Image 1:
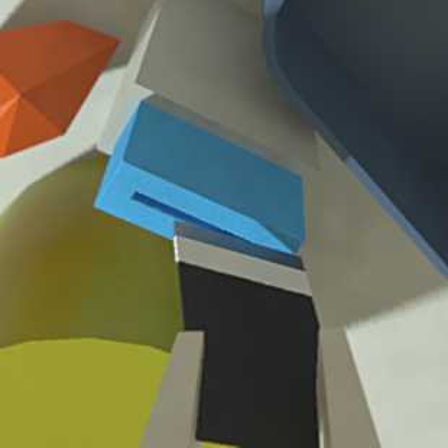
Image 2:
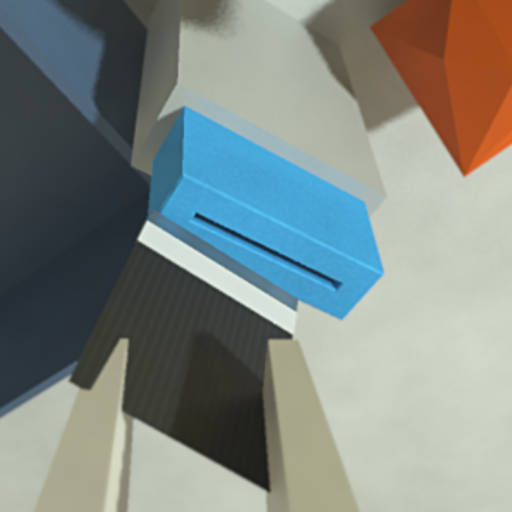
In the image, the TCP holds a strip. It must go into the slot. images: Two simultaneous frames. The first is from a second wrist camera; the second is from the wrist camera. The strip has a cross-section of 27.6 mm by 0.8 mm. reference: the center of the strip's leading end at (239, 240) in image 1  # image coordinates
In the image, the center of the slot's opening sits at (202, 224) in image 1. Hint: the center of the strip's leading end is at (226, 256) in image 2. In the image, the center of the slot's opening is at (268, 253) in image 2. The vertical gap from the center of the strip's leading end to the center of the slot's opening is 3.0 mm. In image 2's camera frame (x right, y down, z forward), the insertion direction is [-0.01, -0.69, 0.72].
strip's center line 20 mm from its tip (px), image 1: (256, 325)
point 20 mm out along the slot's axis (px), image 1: (192, 299)
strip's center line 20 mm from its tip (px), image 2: (205, 327)
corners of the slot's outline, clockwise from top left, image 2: (195, 213), (341, 284), (335, 290), (191, 220)
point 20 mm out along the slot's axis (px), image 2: (277, 334)
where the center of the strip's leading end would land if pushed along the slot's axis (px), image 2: (225, 245)
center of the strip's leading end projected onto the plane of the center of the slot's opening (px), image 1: (239, 230)
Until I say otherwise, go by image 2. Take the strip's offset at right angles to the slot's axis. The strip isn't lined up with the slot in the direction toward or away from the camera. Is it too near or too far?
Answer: Too near
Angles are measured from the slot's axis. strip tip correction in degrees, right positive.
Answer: -9.2
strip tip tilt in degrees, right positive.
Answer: 9.2
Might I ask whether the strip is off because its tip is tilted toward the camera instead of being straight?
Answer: No
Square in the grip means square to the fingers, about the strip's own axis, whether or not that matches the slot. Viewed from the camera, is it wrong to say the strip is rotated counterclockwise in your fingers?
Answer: Yes
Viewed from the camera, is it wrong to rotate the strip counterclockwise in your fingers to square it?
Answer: No
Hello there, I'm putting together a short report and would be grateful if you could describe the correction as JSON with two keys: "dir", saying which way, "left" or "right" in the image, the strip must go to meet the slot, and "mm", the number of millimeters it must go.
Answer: {"dir": "right", "mm": 6.9}
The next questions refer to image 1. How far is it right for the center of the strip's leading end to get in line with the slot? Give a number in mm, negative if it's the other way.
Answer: -7.2
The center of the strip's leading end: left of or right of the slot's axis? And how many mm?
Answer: 7.2 mm right
